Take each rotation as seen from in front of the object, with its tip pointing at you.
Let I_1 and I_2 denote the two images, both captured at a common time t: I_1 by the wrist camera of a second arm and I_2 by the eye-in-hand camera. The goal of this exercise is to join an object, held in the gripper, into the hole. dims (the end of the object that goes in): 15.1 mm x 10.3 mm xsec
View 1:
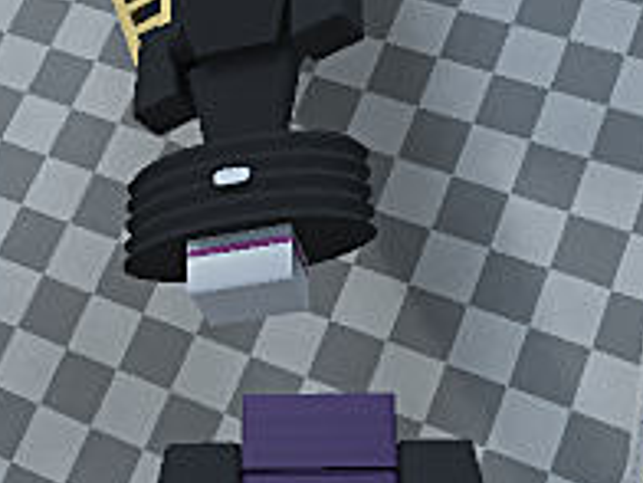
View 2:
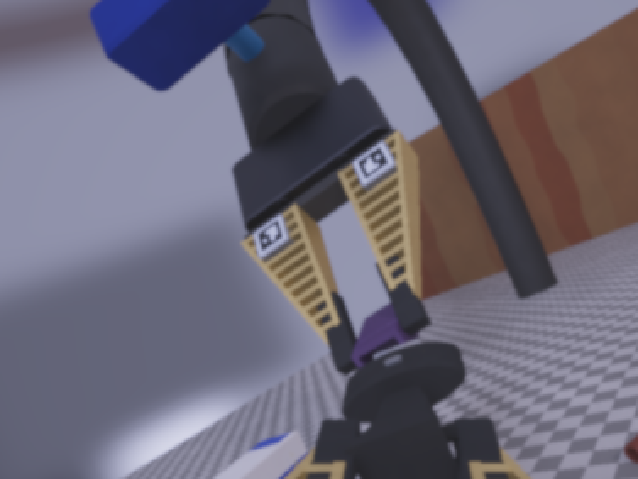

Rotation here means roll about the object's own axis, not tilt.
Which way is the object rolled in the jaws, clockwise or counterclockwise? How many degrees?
clockwise, 21°
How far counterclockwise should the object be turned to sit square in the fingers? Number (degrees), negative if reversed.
+21
